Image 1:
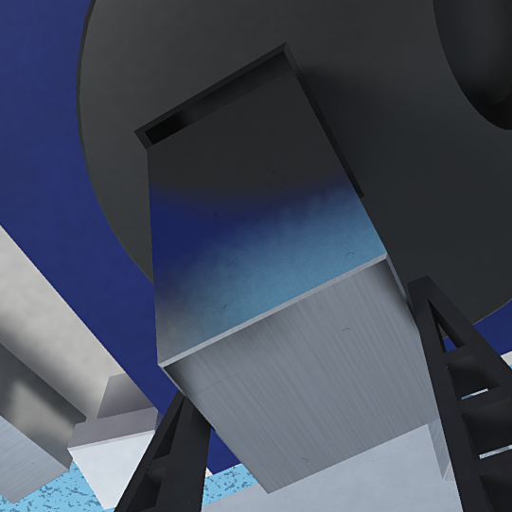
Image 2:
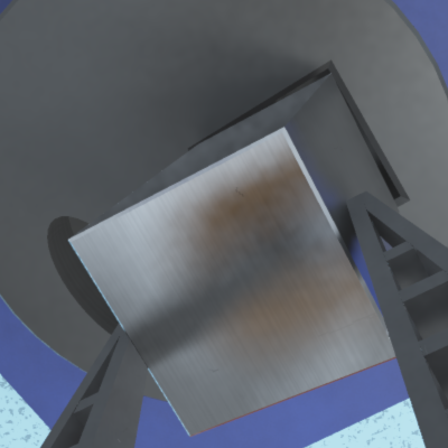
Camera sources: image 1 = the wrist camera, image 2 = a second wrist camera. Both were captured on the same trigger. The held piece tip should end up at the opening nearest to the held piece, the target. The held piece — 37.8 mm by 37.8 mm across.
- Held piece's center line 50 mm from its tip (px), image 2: [264, 238]

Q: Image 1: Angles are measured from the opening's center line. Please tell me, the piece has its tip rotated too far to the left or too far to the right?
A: Too far to the left.

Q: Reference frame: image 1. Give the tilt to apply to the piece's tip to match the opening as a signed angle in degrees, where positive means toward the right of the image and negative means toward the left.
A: +9°
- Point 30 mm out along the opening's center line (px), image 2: [304, 216]

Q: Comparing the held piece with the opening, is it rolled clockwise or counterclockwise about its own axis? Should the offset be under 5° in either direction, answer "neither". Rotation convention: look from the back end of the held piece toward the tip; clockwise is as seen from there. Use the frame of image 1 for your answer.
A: neither

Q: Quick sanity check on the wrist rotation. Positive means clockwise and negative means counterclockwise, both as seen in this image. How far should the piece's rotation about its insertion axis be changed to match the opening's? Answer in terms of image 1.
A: -3°
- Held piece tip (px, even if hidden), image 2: [298, 176]
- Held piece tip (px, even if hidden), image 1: [254, 175]
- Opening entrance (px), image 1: [252, 164]
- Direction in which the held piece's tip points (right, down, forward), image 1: [-0.17, -0.64, 0.74]
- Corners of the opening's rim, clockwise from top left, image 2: [196, 150], [328, 69], [401, 198], [275, 267]
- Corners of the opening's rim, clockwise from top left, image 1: [143, 134], [283, 52], [356, 193], [226, 259]

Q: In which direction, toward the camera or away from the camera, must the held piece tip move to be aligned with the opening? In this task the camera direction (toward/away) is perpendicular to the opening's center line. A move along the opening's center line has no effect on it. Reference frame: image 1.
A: Toward

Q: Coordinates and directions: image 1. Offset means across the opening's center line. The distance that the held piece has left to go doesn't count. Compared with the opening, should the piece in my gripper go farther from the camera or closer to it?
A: It should go closer to the camera.
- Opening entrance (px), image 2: [300, 174]

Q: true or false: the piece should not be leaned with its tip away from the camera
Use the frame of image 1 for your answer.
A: false

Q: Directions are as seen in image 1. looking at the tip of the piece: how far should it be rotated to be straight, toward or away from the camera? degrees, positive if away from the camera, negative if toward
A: +4°
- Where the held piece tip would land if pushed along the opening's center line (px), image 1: [255, 168]
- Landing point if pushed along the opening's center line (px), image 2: [297, 171]
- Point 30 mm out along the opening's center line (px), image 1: [249, 214]
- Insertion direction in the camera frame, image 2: [0.02, -0.41, 0.91]
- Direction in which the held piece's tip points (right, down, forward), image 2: [0.18, -0.34, 0.92]

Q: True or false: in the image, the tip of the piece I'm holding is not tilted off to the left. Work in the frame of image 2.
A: True
